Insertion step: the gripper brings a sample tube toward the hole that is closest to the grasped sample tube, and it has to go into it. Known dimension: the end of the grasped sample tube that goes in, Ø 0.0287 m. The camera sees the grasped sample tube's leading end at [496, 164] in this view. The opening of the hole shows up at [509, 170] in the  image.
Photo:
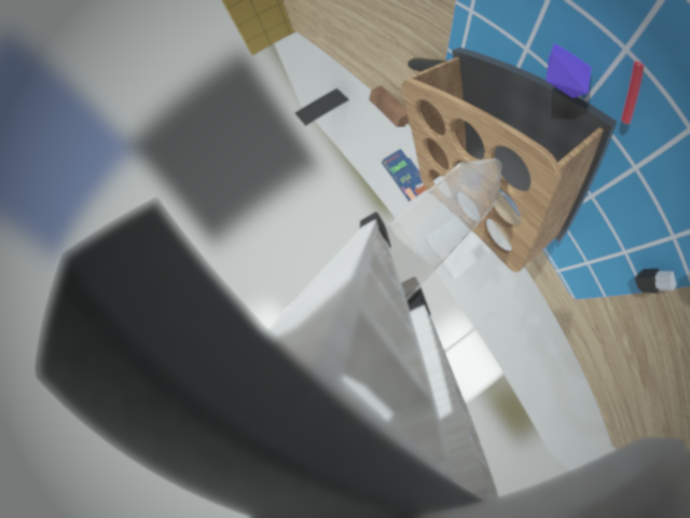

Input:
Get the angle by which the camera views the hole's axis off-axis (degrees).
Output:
53
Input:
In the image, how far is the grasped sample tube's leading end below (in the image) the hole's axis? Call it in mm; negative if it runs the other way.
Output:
-7.6
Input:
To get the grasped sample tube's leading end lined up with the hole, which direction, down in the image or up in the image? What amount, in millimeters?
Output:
7.6 mm down
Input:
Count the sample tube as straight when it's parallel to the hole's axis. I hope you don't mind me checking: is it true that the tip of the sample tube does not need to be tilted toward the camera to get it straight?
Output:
No
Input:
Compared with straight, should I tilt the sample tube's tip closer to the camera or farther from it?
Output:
Closer to the camera.
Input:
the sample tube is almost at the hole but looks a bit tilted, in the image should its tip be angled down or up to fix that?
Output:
its tip should be angled down.
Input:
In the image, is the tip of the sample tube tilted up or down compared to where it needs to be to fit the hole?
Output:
up
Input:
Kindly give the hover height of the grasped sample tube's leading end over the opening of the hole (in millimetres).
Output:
7.2
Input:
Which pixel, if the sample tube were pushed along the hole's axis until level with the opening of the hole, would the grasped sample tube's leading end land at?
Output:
[504, 158]
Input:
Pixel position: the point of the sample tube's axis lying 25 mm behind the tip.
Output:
[476, 185]
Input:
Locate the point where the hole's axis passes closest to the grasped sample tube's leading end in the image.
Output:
[501, 176]
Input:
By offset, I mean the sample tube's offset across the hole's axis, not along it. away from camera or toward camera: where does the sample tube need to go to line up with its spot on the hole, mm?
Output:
away from camera, 3.0 mm
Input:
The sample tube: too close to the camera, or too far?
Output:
Too close
